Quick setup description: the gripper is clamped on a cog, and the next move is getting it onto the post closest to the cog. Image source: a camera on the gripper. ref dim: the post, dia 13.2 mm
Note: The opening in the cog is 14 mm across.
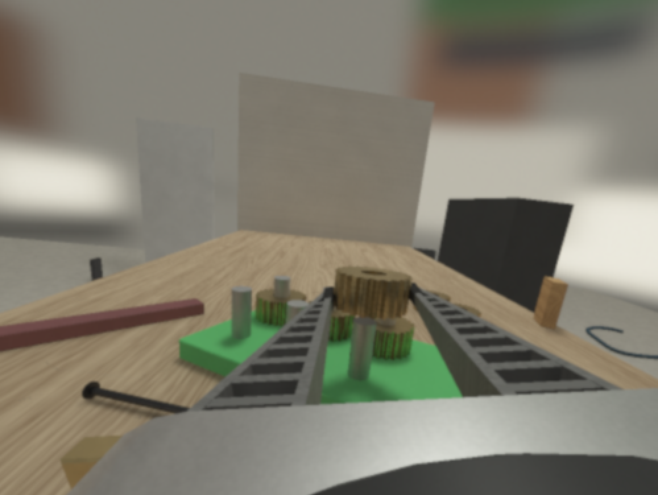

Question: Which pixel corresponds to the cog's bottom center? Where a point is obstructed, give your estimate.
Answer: [369, 307]
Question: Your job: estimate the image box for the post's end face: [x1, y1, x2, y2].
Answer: [353, 316, 376, 325]
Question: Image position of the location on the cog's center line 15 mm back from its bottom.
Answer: [372, 280]
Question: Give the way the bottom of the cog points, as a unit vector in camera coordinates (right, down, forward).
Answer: [-0.10, 0.97, 0.21]
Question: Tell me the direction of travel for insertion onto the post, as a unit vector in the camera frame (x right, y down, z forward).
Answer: [-0.11, 0.96, 0.26]
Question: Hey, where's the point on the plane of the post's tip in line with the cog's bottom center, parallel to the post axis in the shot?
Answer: [367, 324]
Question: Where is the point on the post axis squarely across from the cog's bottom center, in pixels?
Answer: [367, 304]
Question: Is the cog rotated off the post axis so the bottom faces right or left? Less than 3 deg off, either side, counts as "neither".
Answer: neither
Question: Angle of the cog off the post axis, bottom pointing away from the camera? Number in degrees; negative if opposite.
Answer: -2.6
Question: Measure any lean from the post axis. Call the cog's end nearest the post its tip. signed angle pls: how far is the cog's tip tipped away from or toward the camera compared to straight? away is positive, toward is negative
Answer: -2.6°
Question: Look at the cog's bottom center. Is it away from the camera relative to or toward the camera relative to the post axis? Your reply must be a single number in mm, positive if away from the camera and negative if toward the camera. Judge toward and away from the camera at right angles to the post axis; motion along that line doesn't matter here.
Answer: -4.3
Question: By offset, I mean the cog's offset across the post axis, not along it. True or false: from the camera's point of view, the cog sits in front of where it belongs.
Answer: True
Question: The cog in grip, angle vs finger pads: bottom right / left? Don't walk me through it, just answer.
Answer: left
